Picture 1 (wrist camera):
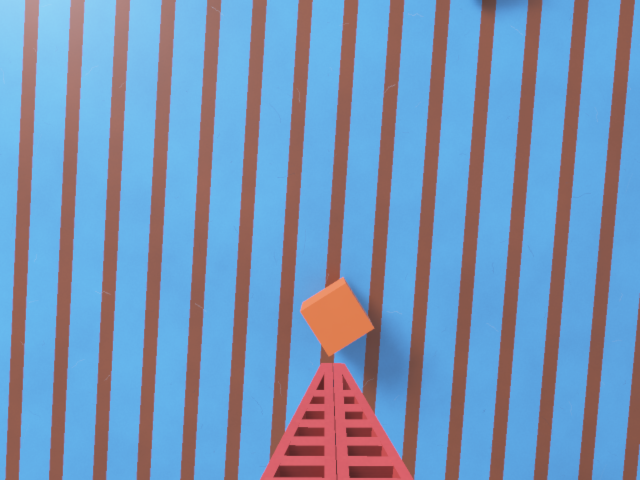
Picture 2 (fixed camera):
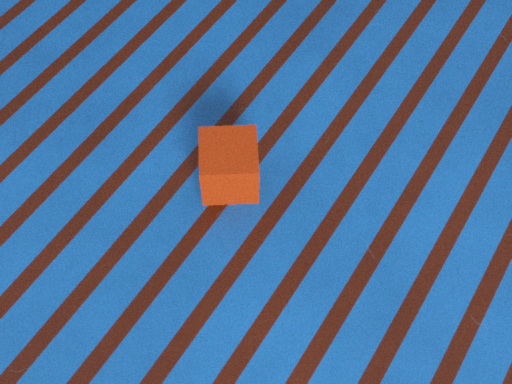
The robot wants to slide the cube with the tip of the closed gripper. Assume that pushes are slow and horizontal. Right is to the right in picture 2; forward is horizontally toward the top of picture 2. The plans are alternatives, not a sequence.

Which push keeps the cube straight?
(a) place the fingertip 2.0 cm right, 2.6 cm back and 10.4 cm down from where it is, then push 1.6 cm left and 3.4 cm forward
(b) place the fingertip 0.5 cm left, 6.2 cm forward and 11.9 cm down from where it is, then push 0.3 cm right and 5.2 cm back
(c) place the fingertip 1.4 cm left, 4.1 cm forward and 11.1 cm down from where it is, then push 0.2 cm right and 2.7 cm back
(b)

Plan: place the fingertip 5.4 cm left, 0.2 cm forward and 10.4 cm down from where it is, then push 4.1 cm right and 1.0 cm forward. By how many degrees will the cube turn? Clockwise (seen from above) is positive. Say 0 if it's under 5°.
32

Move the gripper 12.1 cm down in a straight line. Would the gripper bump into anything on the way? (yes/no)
yes
